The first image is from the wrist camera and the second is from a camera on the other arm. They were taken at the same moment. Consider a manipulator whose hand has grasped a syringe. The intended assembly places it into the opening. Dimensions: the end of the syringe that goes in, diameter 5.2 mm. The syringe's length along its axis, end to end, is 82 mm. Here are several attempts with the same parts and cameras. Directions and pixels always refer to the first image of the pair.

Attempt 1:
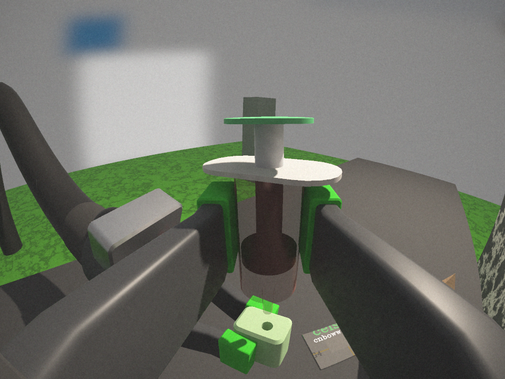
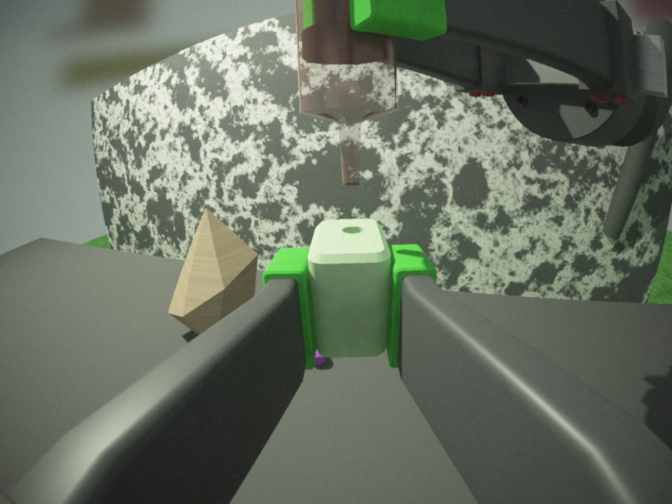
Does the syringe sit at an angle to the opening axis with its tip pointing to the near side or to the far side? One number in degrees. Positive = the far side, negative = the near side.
0
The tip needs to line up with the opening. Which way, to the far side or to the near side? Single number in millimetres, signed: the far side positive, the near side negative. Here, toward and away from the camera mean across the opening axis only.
0
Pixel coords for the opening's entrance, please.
(267, 326)
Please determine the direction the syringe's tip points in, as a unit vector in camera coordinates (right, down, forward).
[0.02, 0.94, 0.33]

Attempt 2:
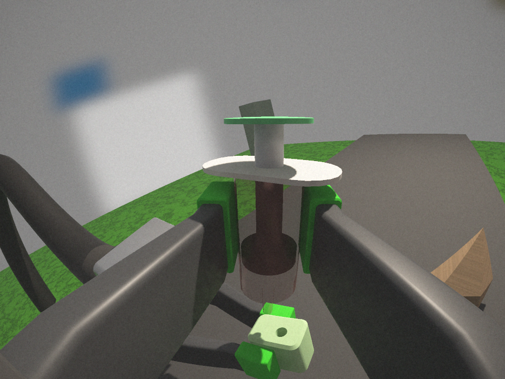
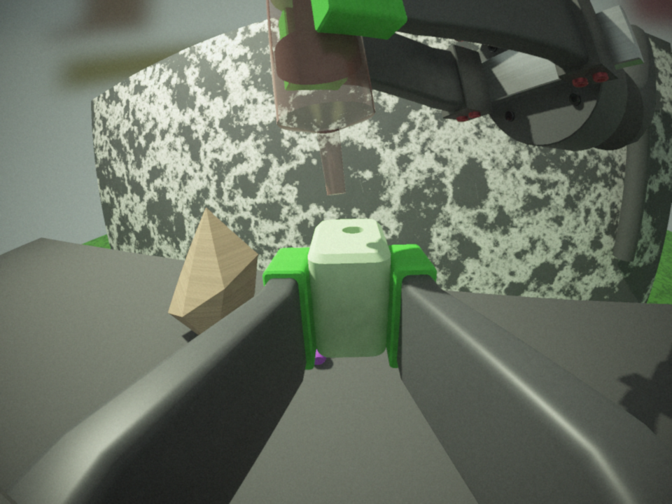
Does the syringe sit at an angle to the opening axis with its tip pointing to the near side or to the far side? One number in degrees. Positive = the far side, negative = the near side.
5
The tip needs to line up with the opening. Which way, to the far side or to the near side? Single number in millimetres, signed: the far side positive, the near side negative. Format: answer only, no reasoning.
-6
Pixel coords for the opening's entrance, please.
(281, 332)
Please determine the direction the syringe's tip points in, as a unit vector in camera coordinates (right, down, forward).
[0.02, 0.94, 0.33]

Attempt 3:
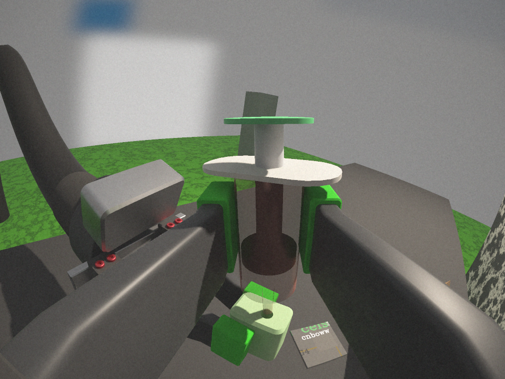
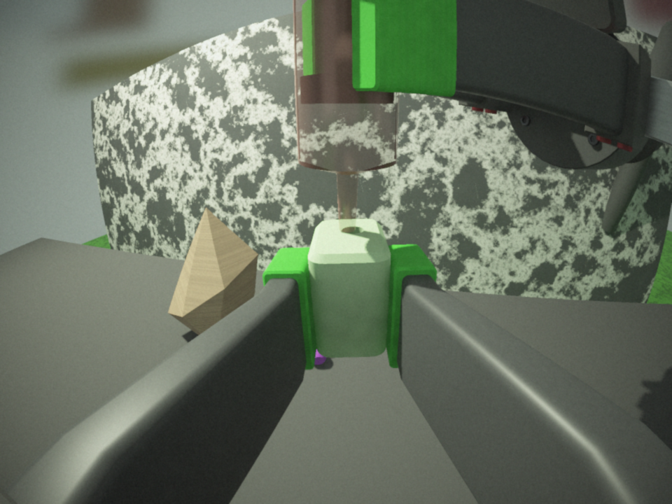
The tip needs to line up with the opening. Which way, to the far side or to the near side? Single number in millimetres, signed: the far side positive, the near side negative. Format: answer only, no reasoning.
-1
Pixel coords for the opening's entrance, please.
(266, 314)
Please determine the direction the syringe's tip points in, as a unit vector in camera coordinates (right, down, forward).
[0.02, 0.94, 0.33]
